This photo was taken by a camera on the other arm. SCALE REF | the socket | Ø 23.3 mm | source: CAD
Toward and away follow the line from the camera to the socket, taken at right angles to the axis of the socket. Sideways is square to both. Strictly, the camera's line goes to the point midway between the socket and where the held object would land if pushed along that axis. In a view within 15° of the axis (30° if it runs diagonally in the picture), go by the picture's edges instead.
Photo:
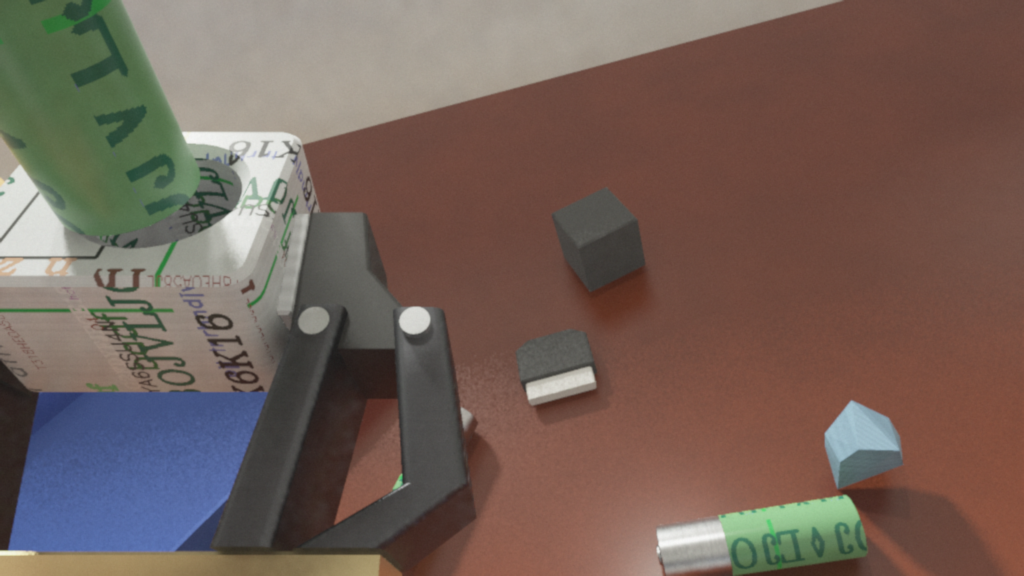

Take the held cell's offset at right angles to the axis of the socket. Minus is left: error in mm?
-4.2 mm

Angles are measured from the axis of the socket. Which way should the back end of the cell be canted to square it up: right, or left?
It should be canted right.

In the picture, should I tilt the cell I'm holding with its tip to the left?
Yes

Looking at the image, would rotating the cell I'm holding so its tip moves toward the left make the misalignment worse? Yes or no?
No
